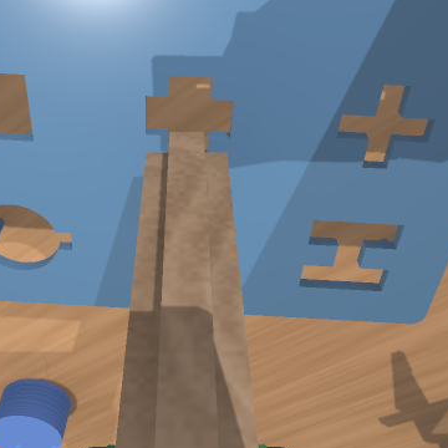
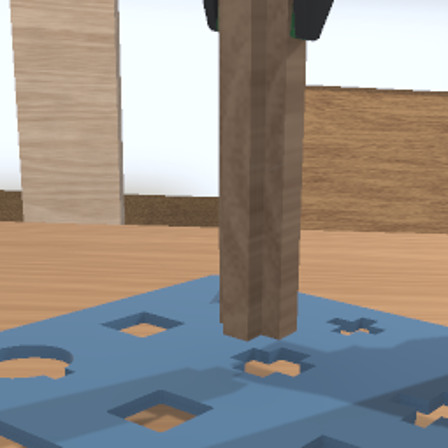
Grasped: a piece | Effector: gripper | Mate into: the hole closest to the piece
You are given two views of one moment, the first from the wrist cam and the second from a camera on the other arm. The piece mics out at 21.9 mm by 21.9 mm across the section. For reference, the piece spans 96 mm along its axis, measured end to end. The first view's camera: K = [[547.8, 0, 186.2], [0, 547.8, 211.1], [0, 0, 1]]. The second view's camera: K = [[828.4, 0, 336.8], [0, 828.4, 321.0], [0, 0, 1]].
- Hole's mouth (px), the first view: (188, 118)
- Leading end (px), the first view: (186, 166)
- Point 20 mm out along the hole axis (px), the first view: (186, 152)
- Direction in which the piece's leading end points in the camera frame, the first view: [0.00, -0.63, 0.78]
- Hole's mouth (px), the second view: (272, 361)
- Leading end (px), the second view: (257, 326)
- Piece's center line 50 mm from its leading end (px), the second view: (260, 159)
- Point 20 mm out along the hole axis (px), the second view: (274, 299)
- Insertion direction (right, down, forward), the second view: [-0.05, 0.95, 0.30]
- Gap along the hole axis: 13.4 mm
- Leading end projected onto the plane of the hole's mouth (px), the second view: (256, 368)
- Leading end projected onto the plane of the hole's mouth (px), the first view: (188, 143)

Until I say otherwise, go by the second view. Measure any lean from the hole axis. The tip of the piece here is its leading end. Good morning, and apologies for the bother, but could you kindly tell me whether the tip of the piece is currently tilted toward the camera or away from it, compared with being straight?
Away

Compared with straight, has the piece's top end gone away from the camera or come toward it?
Toward

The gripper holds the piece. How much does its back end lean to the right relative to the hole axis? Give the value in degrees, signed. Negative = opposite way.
0

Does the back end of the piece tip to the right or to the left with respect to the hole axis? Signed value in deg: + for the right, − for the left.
0

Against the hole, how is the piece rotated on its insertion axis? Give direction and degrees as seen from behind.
Anticlockwise 2°

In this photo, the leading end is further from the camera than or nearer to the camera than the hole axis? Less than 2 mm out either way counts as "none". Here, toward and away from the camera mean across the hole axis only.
Nearer

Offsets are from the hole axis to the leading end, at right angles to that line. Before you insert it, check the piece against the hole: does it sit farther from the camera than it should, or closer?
Closer

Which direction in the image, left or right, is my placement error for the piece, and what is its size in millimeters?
Left, 4.8 mm
